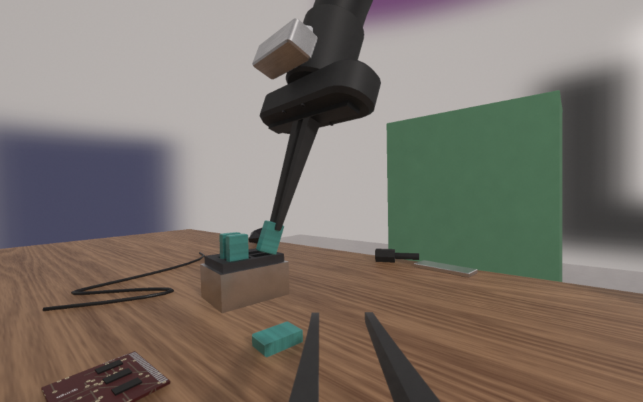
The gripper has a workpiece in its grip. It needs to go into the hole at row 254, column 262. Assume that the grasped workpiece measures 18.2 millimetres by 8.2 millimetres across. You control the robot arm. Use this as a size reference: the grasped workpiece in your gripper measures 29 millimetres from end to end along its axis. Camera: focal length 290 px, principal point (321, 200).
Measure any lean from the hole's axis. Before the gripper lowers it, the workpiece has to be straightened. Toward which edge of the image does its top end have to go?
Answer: Left
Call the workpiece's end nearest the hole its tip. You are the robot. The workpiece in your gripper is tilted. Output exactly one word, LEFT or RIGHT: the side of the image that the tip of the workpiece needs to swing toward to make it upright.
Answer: RIGHT
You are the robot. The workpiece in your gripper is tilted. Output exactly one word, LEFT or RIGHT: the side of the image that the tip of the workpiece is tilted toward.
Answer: LEFT
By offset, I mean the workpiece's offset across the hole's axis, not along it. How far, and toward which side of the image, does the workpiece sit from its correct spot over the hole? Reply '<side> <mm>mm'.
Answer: right 3.4mm
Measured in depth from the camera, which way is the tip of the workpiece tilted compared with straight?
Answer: Toward the camera
